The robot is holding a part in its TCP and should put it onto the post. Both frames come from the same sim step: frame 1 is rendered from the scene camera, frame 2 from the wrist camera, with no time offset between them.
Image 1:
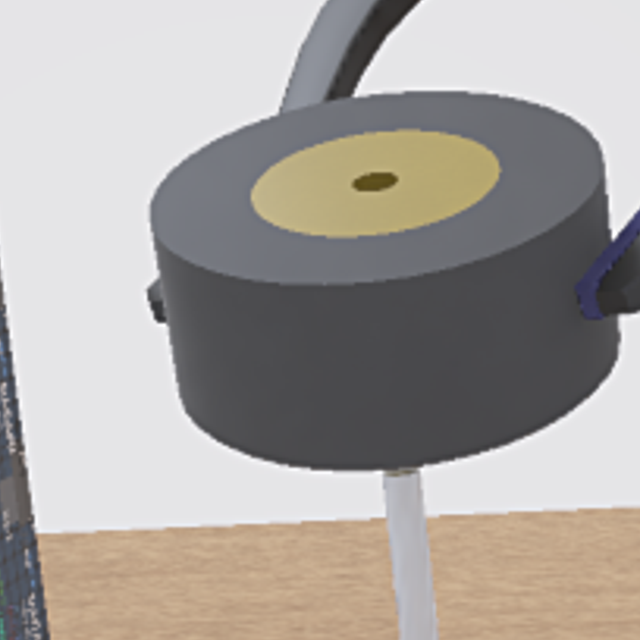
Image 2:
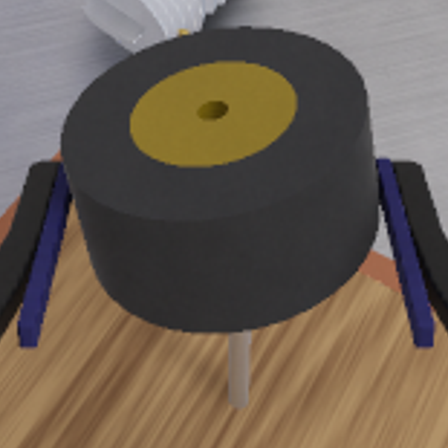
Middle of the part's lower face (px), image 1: [398, 365]
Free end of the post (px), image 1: [400, 468]
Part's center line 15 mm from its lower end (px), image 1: [382, 240]
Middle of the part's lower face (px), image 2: [234, 218]
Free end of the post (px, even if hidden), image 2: [241, 256]
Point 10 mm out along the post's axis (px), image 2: [241, 223]
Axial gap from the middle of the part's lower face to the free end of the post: 11 mm
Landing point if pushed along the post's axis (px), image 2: [233, 255]
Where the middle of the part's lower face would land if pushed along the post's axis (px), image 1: [410, 469]

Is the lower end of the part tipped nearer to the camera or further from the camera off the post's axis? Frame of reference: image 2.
Nearer

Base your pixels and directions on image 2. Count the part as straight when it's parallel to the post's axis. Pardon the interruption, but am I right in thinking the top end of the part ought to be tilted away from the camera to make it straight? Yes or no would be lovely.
No

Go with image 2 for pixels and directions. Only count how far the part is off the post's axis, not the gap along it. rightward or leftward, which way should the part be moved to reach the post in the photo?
rightward

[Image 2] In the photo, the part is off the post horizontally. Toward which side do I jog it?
The right side

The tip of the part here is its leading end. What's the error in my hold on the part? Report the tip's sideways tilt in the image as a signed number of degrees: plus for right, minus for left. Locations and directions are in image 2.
9.2°

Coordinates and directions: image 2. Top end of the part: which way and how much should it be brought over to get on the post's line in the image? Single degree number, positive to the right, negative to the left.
9.2°
